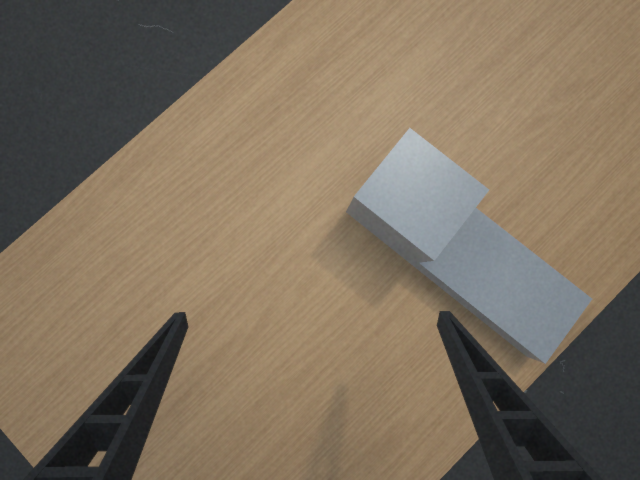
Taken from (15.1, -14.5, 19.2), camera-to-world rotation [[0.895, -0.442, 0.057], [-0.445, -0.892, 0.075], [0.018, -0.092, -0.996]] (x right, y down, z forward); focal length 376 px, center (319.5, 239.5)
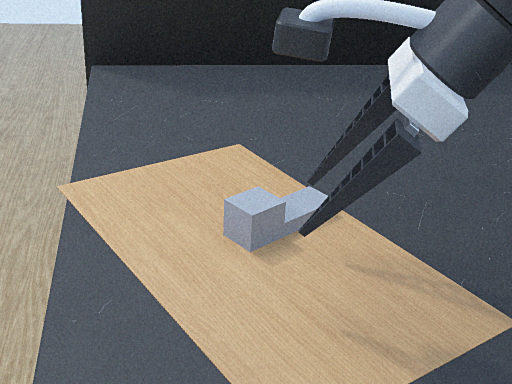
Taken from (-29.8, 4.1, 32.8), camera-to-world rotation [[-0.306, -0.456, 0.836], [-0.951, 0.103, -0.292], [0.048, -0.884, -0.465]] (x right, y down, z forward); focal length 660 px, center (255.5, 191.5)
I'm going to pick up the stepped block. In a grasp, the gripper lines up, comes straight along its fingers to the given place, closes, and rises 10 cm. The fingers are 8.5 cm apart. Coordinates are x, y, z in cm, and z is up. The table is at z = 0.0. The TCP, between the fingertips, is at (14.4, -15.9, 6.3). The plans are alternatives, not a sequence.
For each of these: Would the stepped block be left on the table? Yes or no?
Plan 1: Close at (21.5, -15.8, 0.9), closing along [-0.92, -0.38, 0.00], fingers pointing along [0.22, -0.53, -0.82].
No
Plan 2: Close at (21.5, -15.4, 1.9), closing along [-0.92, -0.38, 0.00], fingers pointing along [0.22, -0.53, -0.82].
No
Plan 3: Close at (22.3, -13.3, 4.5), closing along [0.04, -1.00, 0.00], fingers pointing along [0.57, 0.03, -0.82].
Yes
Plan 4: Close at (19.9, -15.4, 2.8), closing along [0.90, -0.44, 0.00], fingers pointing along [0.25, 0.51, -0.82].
Yes
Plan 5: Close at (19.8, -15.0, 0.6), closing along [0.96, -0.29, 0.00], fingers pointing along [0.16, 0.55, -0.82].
Yes
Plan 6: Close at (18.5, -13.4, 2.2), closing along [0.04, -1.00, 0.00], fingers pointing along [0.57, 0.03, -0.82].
Yes
